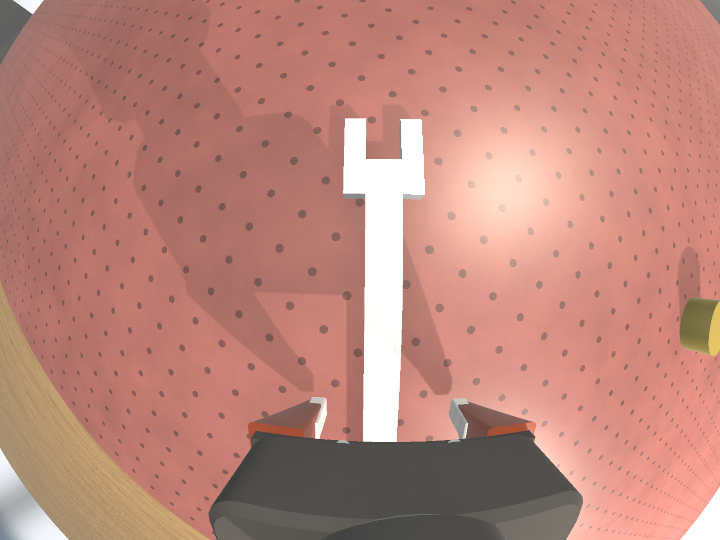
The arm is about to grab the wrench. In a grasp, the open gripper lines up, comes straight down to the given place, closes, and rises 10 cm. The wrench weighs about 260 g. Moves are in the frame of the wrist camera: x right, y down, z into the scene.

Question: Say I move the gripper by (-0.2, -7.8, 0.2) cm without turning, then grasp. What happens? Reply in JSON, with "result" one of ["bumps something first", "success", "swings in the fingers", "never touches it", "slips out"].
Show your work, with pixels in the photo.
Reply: Open fingertips: (319, 237) and (450, 240)
Their height above the table: 0.5 cm
Way in: clear.
The fingers overlap it by 0.4 cm from their tips.
Width at the pads: 1.5 cm
Once gripped, the pads press on it head-on.
Weight: about 260 g
Center of mass: (382, 310), 3.1 cm horizontally from the middle of where it's gripped
The pads can hold that.
Answer: {"result": "success"}
